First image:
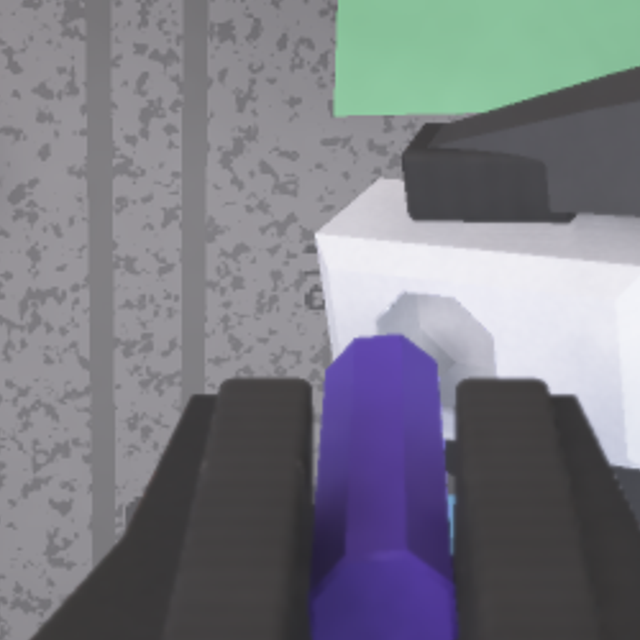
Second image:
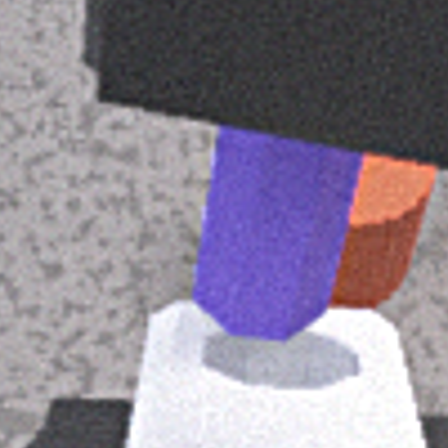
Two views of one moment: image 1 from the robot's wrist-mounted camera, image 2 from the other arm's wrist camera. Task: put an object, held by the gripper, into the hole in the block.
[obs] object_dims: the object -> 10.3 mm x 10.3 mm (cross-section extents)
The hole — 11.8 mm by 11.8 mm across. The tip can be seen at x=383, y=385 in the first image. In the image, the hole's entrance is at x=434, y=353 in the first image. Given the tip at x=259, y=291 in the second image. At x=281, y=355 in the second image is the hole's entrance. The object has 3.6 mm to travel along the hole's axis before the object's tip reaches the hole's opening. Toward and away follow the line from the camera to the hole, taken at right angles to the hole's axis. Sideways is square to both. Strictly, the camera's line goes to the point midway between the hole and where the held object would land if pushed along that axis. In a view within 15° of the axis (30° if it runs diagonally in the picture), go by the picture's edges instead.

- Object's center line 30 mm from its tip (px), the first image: x=383, y=550
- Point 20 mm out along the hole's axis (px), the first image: x=332, y=466
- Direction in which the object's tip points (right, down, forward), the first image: [0.00, -0.28, 0.96]
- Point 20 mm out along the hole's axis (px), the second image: x=298, y=98
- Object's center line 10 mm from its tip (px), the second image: x=277, y=200
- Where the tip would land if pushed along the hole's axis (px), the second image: x=256, y=335
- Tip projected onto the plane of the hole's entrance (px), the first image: x=400, y=366
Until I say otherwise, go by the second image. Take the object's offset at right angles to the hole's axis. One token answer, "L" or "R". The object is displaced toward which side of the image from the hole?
L
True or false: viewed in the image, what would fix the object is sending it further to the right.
True
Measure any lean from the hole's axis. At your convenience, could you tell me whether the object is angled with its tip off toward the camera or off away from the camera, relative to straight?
Away
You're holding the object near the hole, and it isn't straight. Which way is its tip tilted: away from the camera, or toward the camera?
away
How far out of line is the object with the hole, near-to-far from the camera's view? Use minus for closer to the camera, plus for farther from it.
+3.7 mm
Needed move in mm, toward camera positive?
3.7 mm
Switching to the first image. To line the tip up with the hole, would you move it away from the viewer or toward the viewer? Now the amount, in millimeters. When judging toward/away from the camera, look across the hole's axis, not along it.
Toward, 3.9 mm
